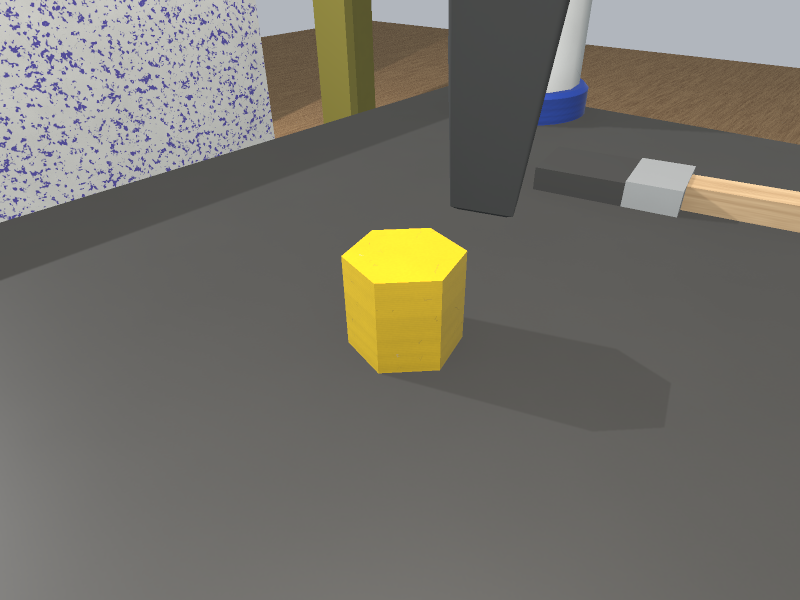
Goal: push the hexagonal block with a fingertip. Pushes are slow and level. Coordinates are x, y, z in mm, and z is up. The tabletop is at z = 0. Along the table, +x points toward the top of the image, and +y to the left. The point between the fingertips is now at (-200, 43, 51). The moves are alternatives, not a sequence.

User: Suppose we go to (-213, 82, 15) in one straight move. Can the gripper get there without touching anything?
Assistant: No

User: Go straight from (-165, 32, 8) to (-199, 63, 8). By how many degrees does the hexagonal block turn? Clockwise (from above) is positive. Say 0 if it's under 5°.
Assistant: 31

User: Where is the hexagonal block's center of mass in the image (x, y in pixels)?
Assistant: (405, 298)

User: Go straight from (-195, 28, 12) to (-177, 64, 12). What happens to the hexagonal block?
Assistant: It slides, and turns counterclockwise by about 50° (seen from above).

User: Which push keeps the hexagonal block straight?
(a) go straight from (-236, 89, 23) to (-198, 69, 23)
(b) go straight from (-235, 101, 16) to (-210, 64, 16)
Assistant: (a)
